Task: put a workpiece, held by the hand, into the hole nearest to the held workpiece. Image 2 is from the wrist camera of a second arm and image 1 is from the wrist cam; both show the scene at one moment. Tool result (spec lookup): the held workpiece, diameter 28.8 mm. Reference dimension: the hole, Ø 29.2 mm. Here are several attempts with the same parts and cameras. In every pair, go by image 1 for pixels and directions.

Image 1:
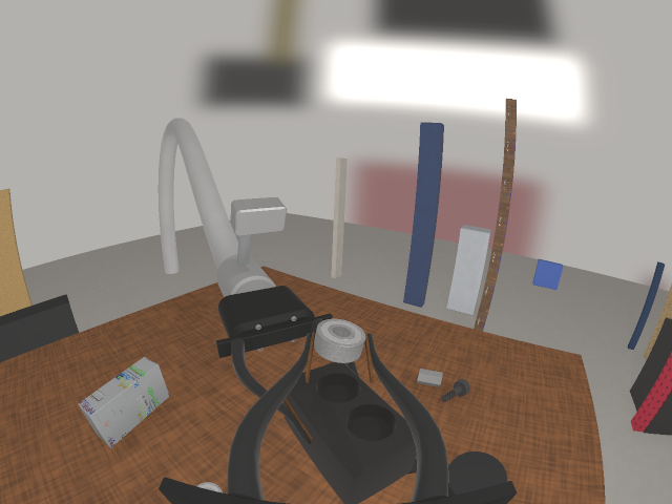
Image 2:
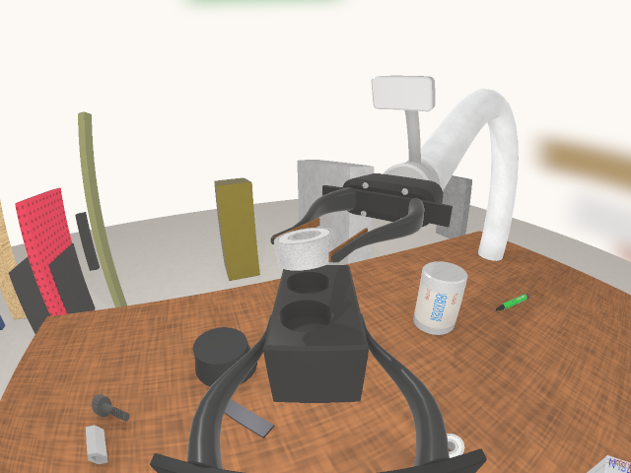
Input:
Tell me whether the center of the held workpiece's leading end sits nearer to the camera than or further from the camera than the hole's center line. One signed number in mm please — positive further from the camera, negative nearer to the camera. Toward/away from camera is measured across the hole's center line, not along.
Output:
-1
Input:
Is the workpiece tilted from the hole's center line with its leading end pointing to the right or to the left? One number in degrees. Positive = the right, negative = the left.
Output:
-10
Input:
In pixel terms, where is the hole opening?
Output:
(338, 387)

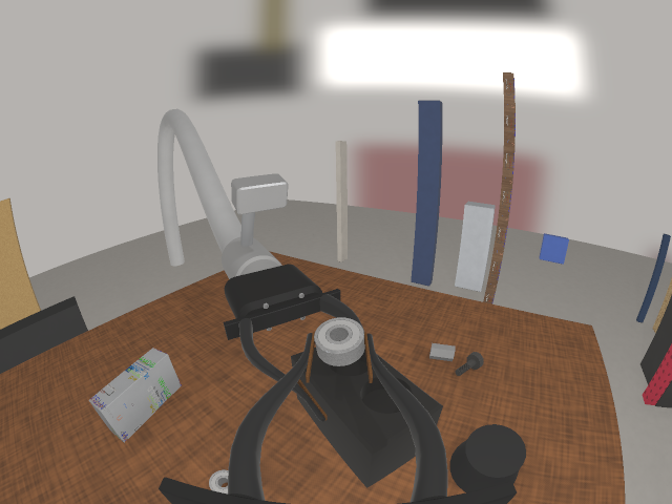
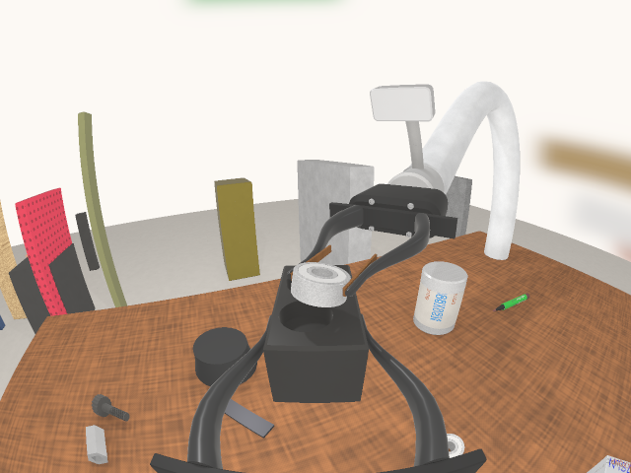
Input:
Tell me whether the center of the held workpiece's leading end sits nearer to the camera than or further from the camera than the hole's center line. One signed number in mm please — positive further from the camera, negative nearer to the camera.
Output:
-4
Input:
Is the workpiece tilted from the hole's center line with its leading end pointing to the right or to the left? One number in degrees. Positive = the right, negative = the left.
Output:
4
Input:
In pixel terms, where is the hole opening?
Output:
(350, 360)

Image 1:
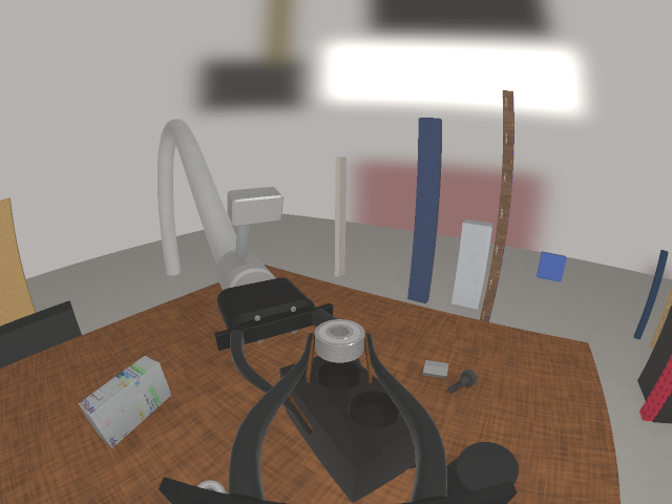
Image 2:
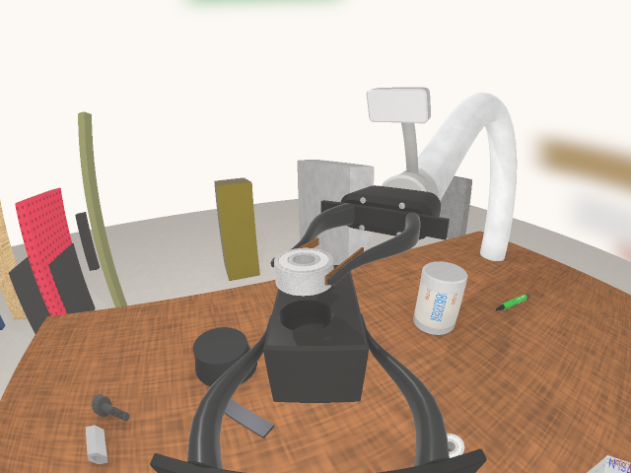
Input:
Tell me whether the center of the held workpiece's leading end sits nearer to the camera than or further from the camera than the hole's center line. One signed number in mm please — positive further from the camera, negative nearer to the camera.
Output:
0
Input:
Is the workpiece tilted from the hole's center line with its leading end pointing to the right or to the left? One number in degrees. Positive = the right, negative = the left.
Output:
0
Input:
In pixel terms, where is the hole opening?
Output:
(339, 374)

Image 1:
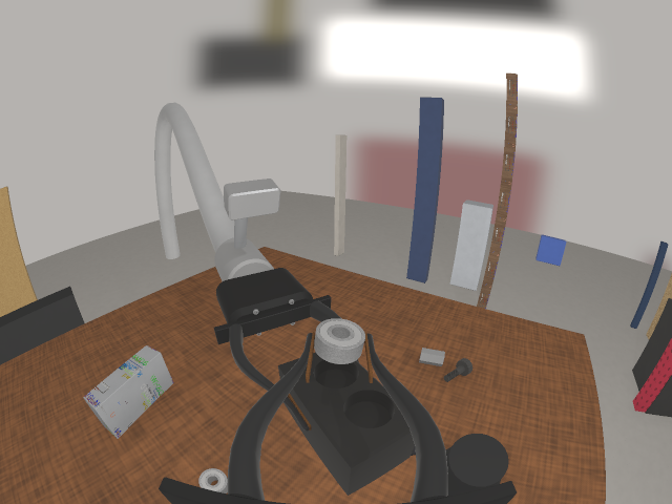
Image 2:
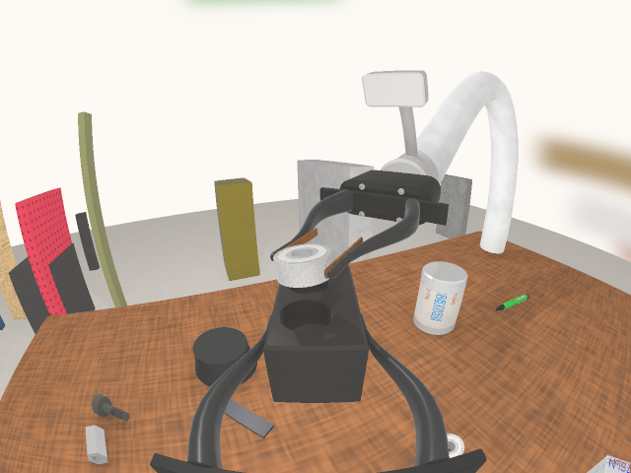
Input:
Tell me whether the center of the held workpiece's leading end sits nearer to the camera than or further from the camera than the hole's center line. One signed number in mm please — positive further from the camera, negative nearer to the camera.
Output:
-2
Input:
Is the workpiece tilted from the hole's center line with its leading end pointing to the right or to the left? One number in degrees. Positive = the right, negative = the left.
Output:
-7
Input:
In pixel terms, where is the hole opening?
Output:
(336, 372)

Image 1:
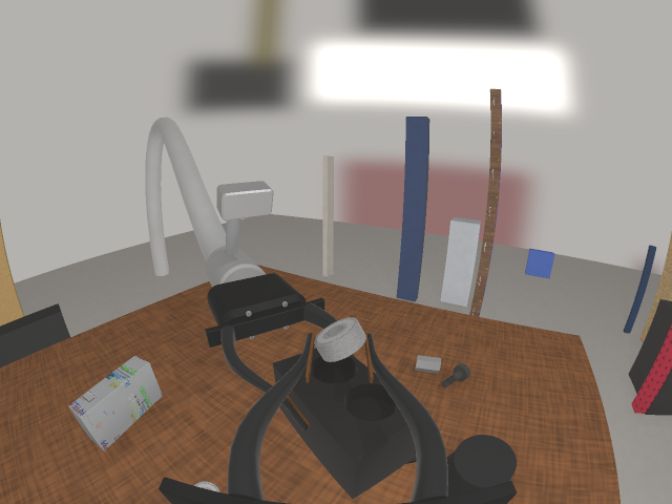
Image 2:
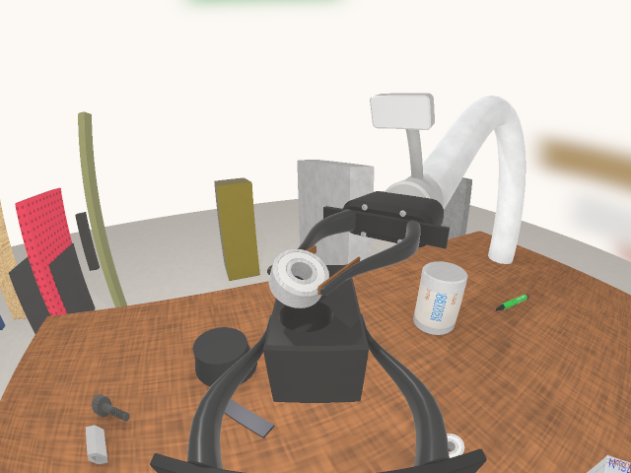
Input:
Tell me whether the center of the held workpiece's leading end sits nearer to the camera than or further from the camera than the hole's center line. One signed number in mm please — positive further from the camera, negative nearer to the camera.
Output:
-1
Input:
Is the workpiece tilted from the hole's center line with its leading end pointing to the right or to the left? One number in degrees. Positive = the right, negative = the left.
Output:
28
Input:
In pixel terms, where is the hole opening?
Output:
(333, 367)
